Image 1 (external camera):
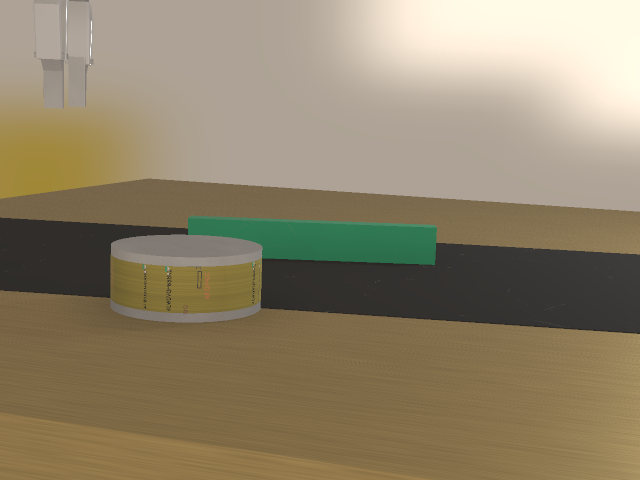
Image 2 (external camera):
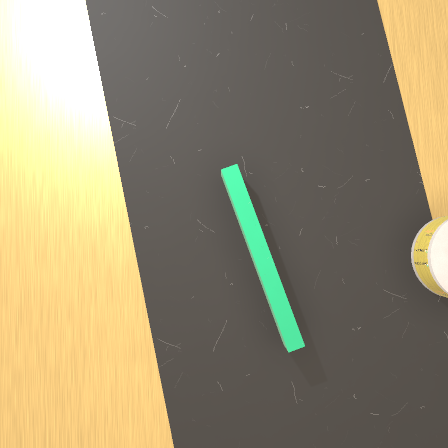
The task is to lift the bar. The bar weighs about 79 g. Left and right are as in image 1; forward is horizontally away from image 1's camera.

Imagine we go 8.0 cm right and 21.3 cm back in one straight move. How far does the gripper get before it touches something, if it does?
All the way
